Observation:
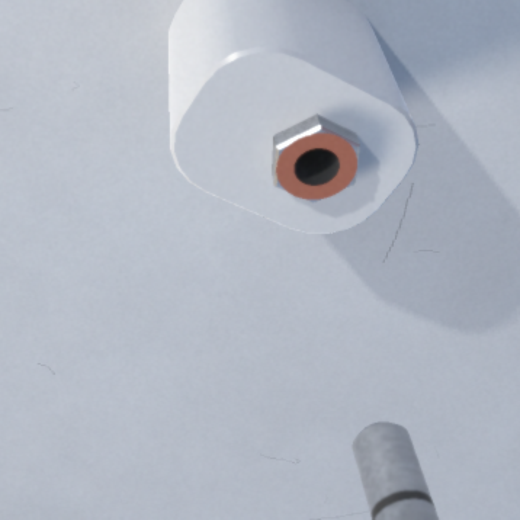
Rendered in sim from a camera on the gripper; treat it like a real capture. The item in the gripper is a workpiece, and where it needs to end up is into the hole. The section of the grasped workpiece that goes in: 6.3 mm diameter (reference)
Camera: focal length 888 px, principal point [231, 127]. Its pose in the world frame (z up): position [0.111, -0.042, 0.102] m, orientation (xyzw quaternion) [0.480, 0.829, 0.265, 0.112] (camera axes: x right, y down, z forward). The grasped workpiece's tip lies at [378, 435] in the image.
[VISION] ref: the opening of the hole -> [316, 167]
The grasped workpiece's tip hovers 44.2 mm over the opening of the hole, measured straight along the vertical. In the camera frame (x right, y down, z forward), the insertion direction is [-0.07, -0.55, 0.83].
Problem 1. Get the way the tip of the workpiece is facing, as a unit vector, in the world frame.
[0.03, -0.05, -1.00]

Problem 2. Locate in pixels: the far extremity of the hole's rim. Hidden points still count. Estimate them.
[321, 184]

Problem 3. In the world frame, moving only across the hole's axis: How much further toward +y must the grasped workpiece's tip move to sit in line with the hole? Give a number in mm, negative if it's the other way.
-2.5

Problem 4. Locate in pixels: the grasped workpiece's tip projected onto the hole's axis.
[378, 409]

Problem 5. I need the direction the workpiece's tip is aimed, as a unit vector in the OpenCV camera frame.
[-0.13, -0.55, 0.83]

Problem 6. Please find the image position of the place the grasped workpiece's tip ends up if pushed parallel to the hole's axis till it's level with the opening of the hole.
[318, 190]

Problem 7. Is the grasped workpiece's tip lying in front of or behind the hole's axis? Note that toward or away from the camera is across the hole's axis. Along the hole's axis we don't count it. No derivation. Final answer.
behind

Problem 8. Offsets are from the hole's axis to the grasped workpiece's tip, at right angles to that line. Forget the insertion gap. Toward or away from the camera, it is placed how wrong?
Too far away from the camera

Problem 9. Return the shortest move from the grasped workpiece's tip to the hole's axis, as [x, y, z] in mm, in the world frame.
[-3.5, -2.5, 0.0]

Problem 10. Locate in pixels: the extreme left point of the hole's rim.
[294, 172]

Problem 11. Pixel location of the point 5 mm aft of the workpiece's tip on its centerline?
[391, 474]

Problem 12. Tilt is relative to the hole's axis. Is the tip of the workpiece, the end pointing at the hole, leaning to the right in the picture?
No
